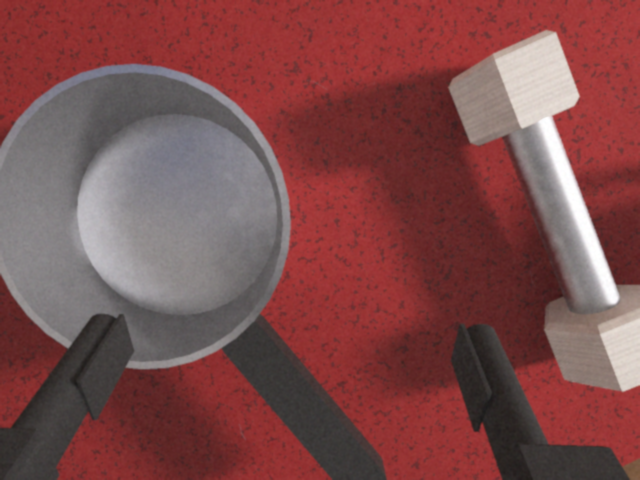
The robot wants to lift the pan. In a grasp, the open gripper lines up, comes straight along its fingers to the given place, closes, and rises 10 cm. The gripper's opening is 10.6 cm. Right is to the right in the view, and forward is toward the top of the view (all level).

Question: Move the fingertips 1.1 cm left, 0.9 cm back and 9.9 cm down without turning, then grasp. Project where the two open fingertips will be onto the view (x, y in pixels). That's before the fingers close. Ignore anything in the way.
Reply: [191, 292] and [380, 297]

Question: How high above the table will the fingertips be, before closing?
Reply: 1.2 cm

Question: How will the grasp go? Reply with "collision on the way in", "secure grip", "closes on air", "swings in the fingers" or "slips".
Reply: collision on the way in
